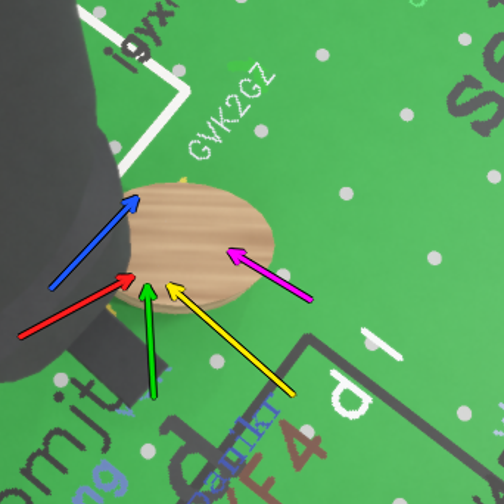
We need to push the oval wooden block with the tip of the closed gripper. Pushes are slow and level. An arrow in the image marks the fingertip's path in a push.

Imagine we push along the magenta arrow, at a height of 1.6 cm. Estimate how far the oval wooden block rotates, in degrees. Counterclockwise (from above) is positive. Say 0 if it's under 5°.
9
